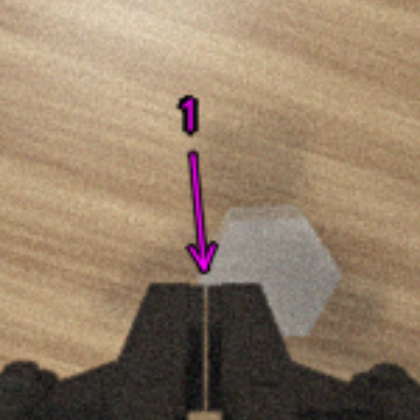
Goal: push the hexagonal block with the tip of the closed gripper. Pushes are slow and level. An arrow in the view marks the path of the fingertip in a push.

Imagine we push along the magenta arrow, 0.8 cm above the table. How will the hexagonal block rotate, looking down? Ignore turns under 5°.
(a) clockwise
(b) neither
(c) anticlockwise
c
